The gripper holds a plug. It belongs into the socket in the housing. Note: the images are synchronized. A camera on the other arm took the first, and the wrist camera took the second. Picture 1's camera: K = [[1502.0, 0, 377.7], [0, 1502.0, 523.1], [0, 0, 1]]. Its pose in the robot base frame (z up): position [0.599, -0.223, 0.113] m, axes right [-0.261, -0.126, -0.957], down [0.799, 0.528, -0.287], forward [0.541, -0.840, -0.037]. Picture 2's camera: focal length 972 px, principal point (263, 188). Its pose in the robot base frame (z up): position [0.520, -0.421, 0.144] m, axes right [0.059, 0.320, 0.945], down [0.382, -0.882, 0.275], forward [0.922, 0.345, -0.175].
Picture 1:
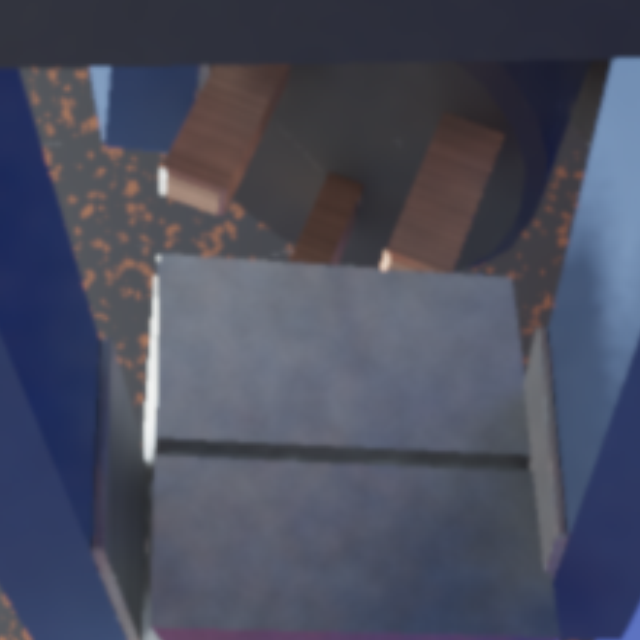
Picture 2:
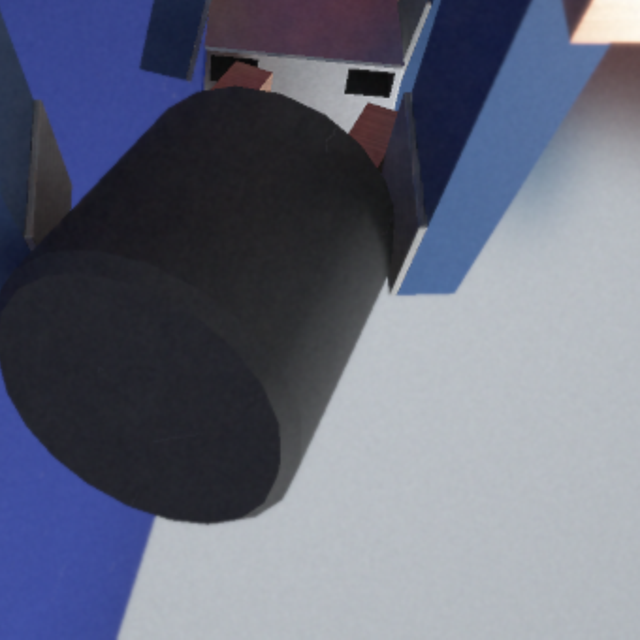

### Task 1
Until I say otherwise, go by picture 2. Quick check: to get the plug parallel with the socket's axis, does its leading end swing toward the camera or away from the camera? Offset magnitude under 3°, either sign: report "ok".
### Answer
Toward

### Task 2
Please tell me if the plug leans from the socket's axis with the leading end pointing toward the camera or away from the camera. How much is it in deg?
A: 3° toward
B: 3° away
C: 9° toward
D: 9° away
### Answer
D

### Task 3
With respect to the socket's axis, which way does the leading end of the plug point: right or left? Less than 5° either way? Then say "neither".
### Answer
Right

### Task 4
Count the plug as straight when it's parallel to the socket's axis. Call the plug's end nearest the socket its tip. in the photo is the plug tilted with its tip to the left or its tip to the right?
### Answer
right

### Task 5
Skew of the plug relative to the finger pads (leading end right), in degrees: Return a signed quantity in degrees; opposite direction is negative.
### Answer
25

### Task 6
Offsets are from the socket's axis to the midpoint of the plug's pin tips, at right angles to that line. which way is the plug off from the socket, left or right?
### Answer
right

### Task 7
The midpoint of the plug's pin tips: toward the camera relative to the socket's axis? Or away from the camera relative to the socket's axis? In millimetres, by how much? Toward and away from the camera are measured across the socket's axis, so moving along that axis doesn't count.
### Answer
1 mm toward
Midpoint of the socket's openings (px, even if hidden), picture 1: (317, 353)
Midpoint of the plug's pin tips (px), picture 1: (291, 293)
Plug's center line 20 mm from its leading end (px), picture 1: (356, 145)
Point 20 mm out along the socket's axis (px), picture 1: (310, 198)
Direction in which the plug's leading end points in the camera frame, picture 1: [-0.32, 0.84, -0.44]
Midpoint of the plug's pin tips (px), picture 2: (310, 145)
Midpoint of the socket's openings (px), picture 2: (295, 121)
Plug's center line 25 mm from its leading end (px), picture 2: (251, 233)
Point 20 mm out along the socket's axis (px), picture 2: (293, 206)
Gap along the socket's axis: 7 mm
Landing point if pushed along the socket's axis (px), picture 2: (310, 119)
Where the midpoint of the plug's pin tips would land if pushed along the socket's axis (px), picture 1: (293, 346)

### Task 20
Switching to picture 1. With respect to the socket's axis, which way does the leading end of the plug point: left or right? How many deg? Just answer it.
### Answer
22° left

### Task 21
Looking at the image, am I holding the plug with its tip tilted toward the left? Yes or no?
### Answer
Yes
